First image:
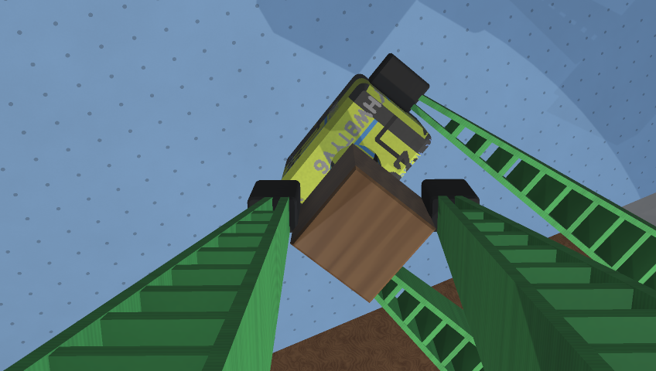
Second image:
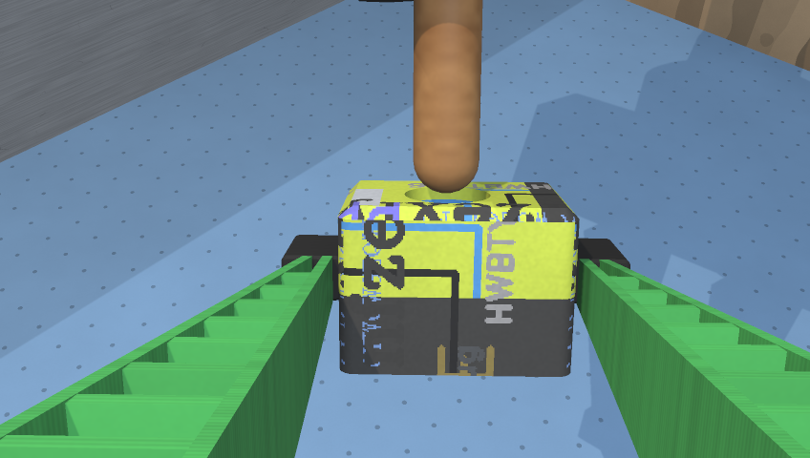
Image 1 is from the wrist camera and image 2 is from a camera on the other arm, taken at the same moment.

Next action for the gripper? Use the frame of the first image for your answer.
It's lined up and straight, so slide it straight in.

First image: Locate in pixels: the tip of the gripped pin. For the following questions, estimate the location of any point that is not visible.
(354, 170)

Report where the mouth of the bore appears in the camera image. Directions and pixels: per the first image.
(355, 170)

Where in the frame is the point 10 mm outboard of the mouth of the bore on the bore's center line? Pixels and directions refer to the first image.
(357, 179)

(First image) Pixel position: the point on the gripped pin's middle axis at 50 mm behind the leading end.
(362, 232)

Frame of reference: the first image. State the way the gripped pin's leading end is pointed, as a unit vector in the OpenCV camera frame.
[0.00, -0.26, 0.97]

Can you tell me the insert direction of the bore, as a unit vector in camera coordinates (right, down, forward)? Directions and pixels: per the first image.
[-0.01, -0.26, 0.97]

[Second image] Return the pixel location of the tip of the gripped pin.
(445, 192)

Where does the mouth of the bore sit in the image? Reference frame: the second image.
(447, 194)

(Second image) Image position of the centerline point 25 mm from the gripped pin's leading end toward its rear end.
(447, 36)

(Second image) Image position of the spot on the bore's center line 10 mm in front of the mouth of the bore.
(448, 133)

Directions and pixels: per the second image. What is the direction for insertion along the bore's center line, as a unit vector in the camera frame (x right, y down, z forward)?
[-0.01, 0.97, 0.23]

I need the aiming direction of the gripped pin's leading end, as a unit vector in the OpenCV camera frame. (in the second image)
[0.00, 0.97, 0.23]

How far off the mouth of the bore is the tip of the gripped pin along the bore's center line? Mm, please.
0.3 mm

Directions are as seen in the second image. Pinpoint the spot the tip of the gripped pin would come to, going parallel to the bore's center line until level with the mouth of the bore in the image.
(445, 194)

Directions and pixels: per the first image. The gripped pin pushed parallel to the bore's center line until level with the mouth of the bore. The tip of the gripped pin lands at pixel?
(354, 170)

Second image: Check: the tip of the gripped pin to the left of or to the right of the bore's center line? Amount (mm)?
left, 0.3 mm
